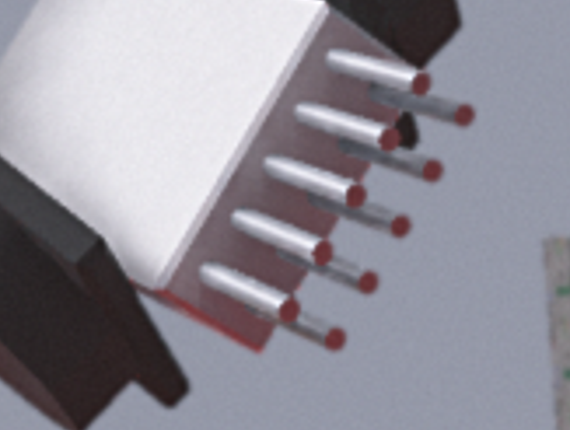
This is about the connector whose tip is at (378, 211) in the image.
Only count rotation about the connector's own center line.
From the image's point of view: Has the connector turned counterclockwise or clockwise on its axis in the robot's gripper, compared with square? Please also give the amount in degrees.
Counterclockwise, 14°
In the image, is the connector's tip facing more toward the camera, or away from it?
Toward
